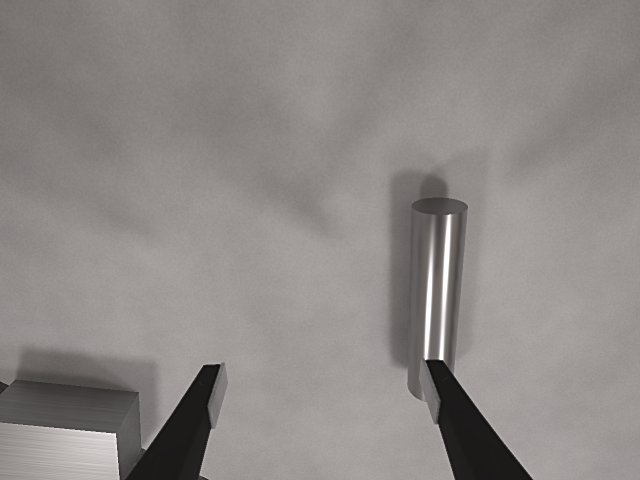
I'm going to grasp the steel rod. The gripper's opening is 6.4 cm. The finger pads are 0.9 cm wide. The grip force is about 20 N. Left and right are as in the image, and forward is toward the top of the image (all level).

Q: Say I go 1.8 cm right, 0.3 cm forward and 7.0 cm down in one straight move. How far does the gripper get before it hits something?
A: About 3.6 cm
